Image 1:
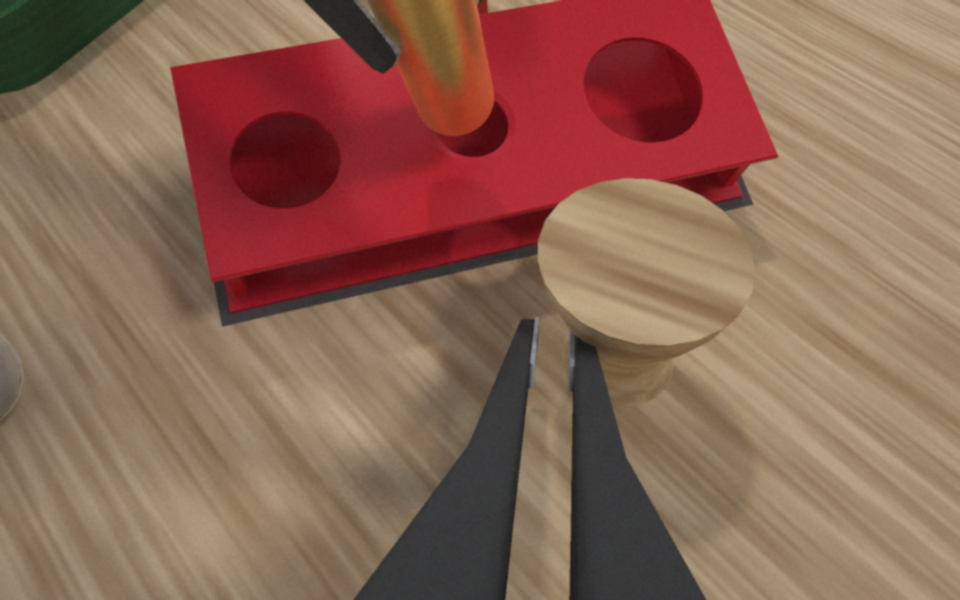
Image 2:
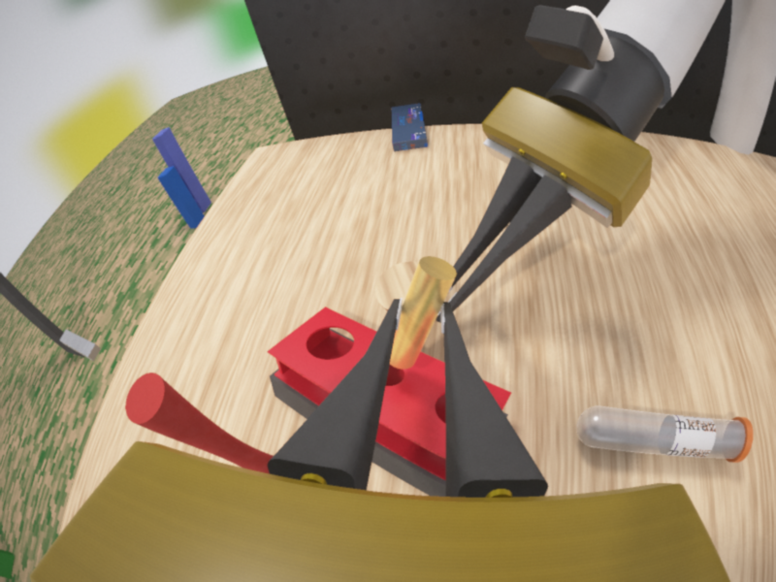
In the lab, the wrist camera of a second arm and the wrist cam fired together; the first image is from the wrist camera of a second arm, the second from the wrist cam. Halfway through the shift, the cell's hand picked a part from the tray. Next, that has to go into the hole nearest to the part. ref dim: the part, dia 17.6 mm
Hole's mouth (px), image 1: [471, 122]
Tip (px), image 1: [454, 98]
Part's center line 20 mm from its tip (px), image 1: [442, 58]
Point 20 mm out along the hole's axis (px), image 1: [480, 73]
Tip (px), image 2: [400, 356]
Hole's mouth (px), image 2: [388, 373]
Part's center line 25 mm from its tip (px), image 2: [414, 324]
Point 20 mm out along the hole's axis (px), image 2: [388, 348]
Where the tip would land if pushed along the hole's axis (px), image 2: [399, 375]
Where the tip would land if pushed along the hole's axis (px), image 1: [450, 134]
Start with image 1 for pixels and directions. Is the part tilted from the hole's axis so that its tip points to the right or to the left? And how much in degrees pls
10 degrees right
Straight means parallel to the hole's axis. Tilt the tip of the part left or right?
Left
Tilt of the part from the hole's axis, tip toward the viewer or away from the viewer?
Away
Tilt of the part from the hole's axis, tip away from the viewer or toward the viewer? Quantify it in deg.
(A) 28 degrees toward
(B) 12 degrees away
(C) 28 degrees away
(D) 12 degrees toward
B
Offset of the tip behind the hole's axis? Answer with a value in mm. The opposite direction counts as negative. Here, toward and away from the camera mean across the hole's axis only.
-4.3
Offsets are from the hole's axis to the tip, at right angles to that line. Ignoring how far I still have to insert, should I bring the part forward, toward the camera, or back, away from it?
I should bring it back.
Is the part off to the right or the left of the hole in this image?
The left
